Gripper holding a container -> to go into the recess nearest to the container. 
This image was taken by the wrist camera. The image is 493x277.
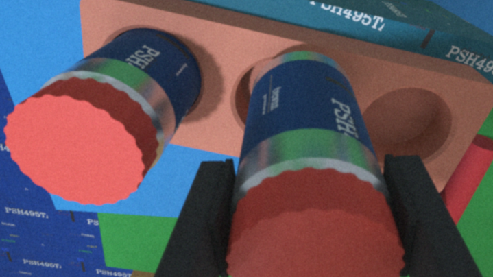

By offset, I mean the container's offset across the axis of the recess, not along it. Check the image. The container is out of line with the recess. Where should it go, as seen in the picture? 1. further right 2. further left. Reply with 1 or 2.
2
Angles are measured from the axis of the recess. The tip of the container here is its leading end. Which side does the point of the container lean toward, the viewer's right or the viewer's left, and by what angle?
The viewer's left, 2°
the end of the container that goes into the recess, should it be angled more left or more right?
right
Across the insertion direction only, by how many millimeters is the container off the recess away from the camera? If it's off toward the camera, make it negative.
-9.1 mm
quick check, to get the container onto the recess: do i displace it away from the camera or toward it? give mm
away from the camera, 9.1 mm
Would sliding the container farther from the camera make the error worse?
No
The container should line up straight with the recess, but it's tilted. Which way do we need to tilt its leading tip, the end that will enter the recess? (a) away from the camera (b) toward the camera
a
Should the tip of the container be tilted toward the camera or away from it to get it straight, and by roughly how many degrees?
Away from the camera, 3°
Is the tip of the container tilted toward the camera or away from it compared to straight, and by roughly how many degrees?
Toward the camera, 3°
